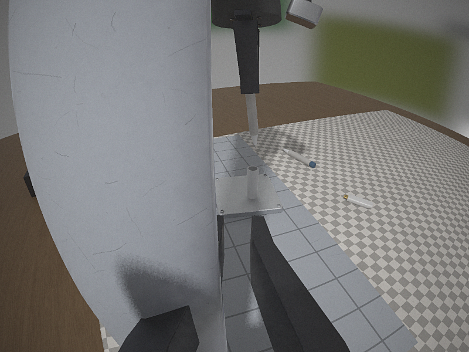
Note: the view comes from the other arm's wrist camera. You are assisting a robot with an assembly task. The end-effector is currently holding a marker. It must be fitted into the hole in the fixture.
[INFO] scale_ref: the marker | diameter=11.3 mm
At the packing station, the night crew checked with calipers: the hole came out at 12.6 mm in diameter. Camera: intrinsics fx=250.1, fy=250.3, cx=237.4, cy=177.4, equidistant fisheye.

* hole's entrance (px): (252, 168)
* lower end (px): (255, 148)
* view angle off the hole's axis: 61.0°
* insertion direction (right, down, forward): [0.01, 0.86, 0.52]
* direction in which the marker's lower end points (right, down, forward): [0.12, 0.74, 0.66]
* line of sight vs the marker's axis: 55.1°
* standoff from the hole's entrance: 30.9 mm
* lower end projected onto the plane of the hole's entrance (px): (255, 168)

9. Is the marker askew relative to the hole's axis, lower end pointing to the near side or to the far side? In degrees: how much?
far side, 10.8°

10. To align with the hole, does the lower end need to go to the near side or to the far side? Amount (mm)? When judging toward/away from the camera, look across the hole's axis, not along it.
Unclear from this view: probably between 5.0 mm to the near side and 7.0 mm to the far side. A closer look or another angle would help.

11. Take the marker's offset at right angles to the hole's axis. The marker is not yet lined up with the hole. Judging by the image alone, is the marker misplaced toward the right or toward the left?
Toward the right

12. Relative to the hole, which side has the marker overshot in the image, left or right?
Right

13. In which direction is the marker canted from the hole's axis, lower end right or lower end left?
right
